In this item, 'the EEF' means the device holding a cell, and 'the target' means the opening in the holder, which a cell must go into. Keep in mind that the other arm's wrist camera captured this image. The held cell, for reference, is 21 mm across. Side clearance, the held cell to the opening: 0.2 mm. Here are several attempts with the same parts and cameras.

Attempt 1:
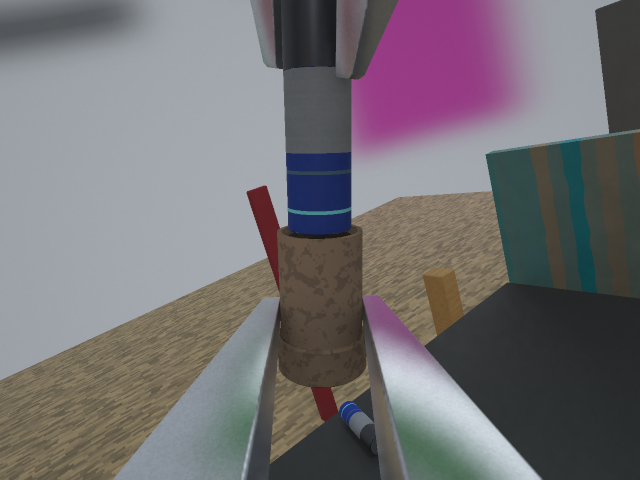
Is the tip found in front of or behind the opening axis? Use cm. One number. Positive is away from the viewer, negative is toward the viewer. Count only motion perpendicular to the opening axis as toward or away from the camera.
0.0
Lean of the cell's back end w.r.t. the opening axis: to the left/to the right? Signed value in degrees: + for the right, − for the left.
0
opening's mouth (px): (319, 230)

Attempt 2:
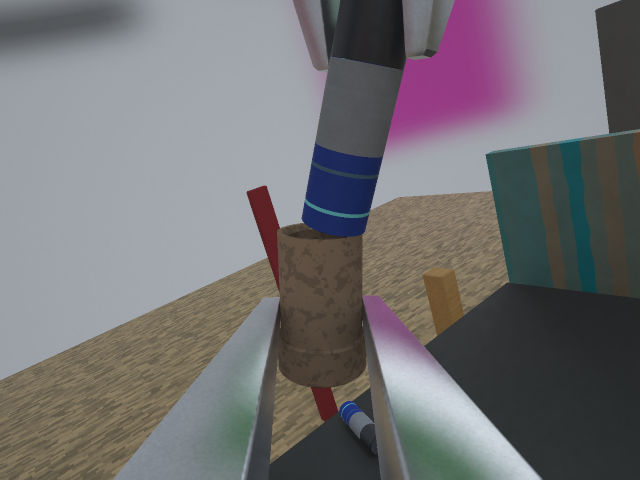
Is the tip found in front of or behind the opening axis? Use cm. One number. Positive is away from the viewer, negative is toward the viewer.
-0.3
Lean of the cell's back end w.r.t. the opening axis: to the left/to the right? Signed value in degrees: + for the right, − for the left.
12
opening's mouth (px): (319, 230)
